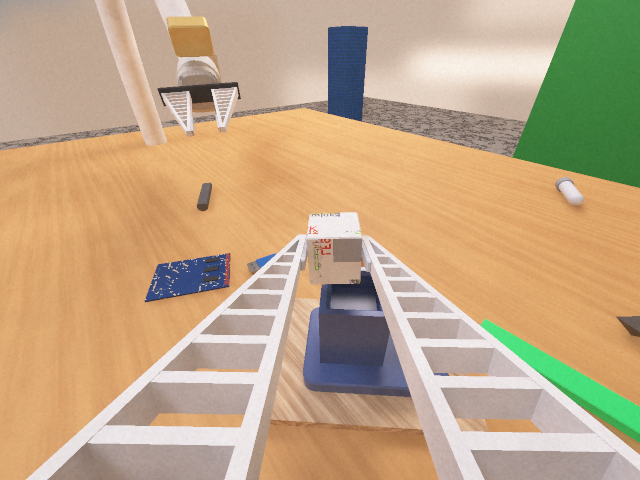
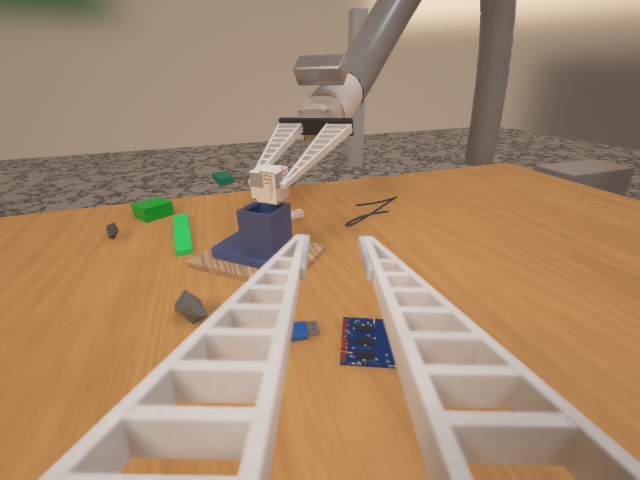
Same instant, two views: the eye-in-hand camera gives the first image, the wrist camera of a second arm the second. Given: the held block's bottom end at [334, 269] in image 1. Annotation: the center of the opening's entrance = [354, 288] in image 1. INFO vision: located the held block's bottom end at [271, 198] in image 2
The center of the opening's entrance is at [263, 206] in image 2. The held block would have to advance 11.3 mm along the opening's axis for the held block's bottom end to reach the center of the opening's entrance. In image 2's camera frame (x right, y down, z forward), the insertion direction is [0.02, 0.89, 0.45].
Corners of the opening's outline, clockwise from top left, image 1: [331, 271], [376, 273], [381, 308], [329, 306]
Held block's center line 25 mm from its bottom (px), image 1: [333, 230]
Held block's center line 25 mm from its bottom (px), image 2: [269, 172]
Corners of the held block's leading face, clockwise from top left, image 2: [253, 201], [266, 192], [288, 195], [276, 204]
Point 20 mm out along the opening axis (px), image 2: [261, 187]
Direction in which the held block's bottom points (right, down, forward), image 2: [0.01, 0.87, 0.50]
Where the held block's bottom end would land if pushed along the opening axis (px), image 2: [272, 209]
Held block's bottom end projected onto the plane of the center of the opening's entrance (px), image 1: [334, 283]

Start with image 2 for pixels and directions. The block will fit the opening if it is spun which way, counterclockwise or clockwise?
clockwise

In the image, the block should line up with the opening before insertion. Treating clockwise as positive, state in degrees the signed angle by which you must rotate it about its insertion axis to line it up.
+3°

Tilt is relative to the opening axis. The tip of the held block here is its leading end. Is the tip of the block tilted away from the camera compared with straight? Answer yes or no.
yes

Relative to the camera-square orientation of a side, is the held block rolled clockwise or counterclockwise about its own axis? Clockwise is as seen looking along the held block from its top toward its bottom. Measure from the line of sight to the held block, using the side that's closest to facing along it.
Clockwise

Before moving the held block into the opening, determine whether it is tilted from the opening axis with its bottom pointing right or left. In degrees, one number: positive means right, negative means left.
0

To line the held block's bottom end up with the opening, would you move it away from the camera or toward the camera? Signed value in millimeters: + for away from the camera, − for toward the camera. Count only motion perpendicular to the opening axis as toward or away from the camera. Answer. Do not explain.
9.1

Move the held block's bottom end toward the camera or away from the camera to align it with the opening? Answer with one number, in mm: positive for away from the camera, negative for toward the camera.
9.1

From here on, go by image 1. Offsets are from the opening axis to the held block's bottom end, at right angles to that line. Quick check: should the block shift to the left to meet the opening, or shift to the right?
It should shift to the right.

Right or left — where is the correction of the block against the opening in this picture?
Right
